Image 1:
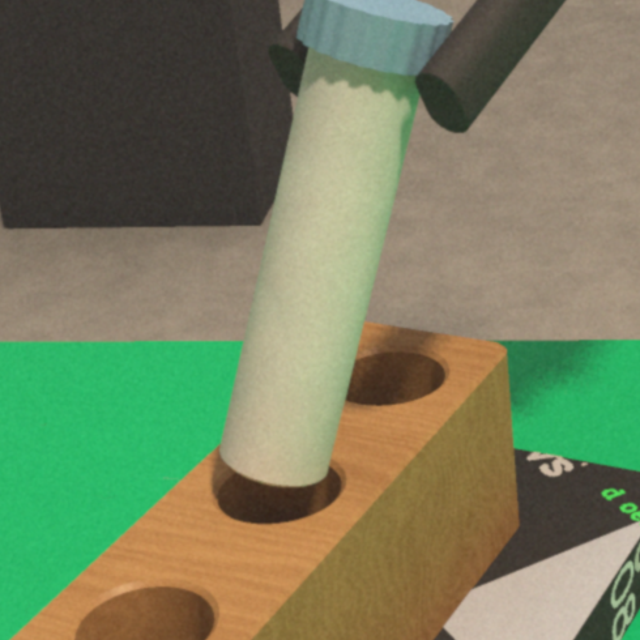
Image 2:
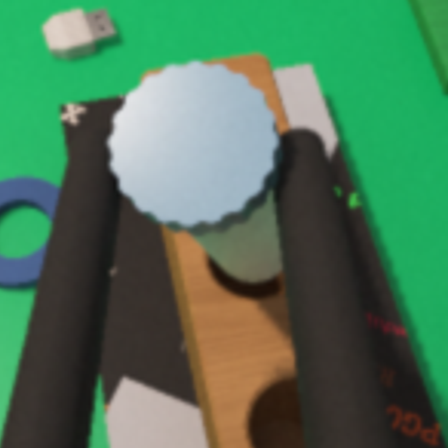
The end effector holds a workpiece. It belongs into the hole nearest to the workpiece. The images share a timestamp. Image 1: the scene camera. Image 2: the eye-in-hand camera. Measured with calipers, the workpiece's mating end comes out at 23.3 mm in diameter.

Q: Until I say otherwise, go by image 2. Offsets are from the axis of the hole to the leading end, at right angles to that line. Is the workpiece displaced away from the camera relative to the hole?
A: Yes
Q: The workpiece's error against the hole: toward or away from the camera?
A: Away
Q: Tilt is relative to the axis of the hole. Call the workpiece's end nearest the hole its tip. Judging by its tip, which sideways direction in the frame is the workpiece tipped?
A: Right
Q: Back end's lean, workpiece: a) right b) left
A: b
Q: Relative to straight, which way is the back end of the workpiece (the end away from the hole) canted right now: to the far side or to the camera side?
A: Camera side
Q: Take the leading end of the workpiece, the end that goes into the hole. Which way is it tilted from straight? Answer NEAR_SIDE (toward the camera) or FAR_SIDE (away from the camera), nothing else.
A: FAR_SIDE
